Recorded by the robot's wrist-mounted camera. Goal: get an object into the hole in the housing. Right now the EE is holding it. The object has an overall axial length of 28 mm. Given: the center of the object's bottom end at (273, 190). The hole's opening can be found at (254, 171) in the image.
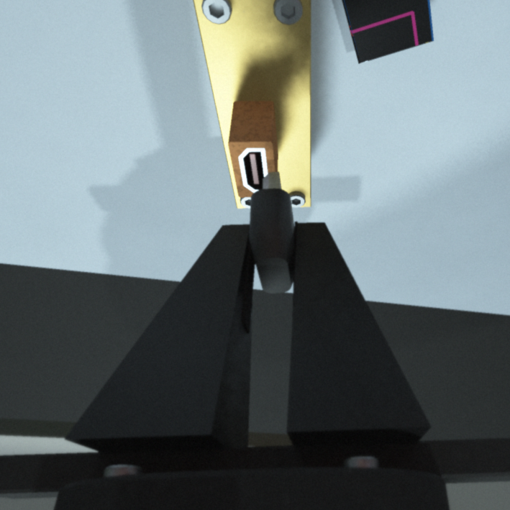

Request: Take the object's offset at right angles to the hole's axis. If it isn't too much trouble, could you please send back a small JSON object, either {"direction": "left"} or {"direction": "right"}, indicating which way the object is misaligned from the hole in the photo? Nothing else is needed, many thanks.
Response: {"direction": "right"}
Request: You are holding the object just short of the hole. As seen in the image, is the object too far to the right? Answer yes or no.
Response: Yes
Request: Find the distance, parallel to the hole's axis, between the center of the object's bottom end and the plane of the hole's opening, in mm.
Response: 8 mm
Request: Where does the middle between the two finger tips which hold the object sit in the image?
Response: (275, 229)
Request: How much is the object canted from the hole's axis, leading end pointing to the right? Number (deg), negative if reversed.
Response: -1
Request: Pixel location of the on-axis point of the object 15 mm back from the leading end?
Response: (274, 233)
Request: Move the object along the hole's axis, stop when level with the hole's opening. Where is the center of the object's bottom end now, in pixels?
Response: (274, 170)
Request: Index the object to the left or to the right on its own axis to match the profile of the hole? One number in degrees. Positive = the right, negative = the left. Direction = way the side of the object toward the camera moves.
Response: +3
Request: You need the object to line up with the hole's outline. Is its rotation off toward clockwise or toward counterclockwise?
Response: It's off toward counterclockwise.
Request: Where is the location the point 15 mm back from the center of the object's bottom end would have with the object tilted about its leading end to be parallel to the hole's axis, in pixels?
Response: (272, 234)
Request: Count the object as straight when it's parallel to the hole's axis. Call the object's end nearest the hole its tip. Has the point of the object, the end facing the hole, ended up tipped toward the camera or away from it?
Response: Away from it
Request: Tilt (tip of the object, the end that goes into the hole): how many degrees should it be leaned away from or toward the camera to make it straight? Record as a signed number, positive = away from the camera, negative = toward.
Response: -2°
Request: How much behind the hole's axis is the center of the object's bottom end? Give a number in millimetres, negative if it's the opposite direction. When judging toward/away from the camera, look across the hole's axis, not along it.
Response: -1
